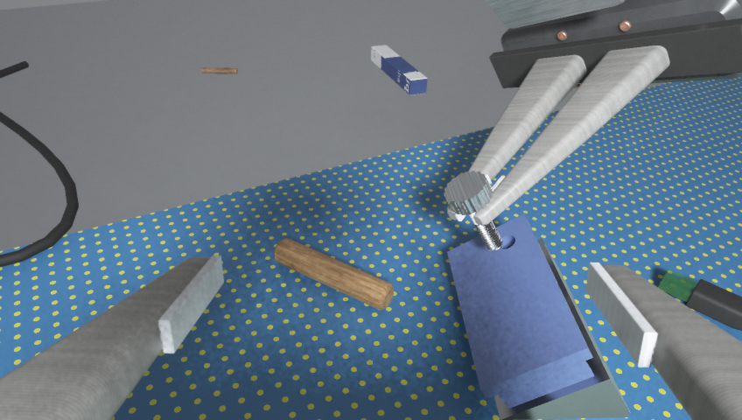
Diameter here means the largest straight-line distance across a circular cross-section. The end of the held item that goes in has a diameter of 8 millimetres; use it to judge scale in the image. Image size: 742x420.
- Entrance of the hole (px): [506, 242]
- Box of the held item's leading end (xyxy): [487, 238, 502, 251]
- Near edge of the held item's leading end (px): [498, 249]
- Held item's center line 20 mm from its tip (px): [479, 215]
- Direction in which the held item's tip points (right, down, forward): [0.47, 0.69, 0.55]
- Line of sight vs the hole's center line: 48°
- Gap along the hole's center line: 11.1 mm
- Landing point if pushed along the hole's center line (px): [504, 259]
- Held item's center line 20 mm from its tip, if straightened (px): [476, 216]
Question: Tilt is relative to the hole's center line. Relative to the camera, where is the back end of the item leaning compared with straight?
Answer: Toward the camera
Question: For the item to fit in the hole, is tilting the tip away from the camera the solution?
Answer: No
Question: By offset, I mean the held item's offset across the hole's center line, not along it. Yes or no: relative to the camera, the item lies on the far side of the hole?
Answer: No
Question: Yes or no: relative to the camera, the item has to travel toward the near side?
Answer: No
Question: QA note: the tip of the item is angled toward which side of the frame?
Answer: Left
